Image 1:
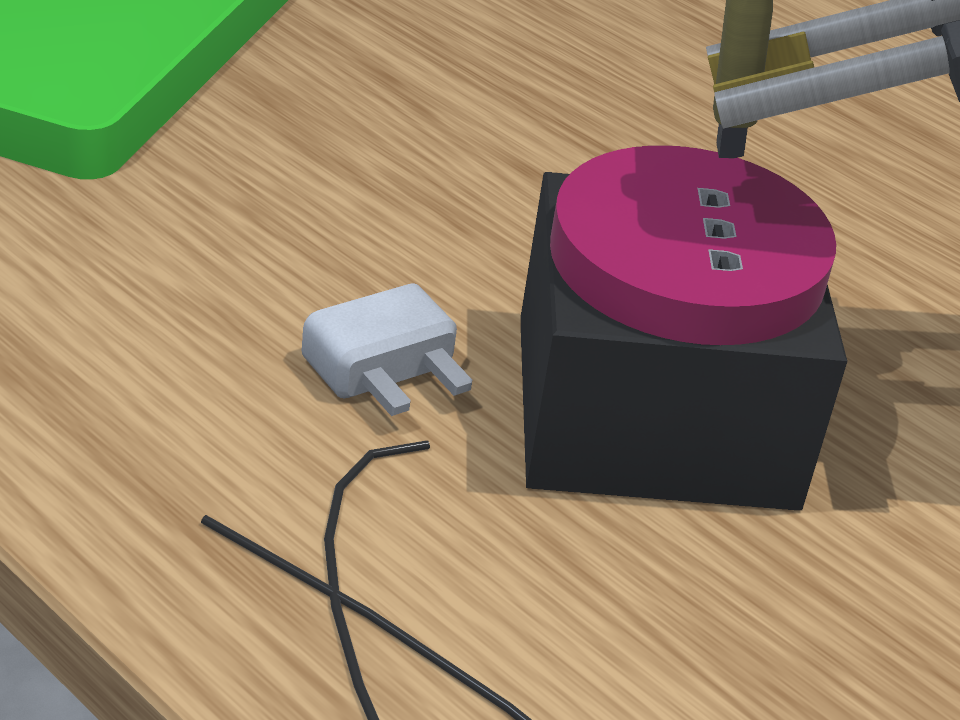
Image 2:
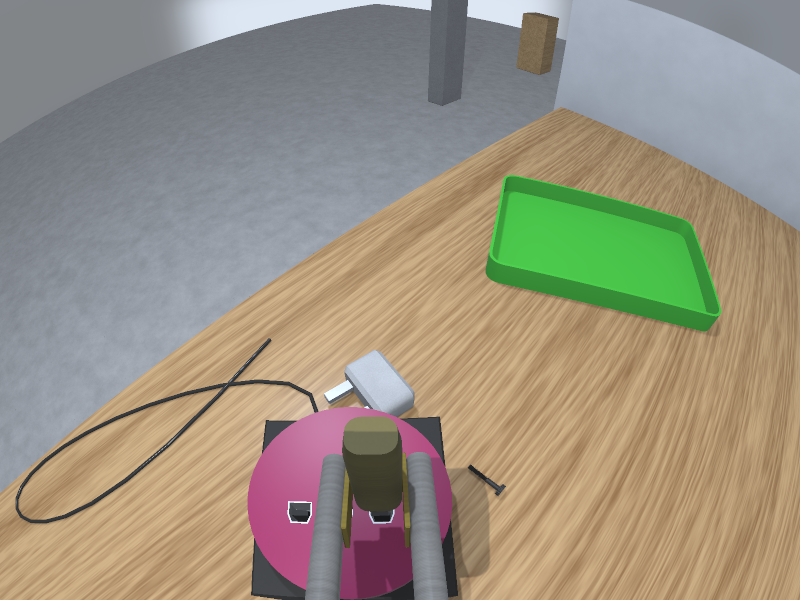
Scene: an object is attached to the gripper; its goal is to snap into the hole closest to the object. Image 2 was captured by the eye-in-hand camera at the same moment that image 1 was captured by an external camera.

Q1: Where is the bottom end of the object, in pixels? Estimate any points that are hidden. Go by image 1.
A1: x=730, y=151
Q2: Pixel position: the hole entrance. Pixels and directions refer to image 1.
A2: x=714, y=198
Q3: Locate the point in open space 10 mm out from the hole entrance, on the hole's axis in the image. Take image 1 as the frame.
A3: x=720, y=169
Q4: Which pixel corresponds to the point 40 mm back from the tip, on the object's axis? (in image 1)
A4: x=746, y=26
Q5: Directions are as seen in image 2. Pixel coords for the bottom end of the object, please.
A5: x=380, y=506
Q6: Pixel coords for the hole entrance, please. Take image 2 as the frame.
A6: x=381, y=512
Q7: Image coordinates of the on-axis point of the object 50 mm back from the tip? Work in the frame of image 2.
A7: x=371, y=441
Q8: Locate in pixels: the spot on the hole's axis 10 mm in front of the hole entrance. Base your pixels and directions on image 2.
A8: x=380, y=506
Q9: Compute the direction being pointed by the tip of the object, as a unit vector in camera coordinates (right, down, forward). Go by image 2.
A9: [0.00, 0.73, 0.68]
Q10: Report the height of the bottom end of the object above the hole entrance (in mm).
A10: 16.3 mm
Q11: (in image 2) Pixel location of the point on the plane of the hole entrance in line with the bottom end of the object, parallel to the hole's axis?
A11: x=381, y=516
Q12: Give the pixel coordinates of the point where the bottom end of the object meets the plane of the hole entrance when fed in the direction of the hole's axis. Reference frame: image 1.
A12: x=719, y=198
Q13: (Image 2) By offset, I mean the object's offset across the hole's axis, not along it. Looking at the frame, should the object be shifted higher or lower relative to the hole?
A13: Higher
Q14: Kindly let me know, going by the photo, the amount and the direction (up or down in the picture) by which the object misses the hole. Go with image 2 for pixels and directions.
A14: Down, 1.5 mm
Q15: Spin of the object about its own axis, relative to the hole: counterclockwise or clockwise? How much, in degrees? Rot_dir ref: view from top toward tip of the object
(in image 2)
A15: clockwise, 0.7 deg
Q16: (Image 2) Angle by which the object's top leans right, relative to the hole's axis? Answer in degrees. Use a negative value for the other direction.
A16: -0.4
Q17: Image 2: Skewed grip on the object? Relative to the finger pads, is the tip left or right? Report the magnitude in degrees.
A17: 0.0 deg
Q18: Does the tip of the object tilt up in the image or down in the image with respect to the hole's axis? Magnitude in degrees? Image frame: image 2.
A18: down, 4.9 deg
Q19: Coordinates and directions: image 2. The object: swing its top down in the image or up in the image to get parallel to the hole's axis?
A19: down
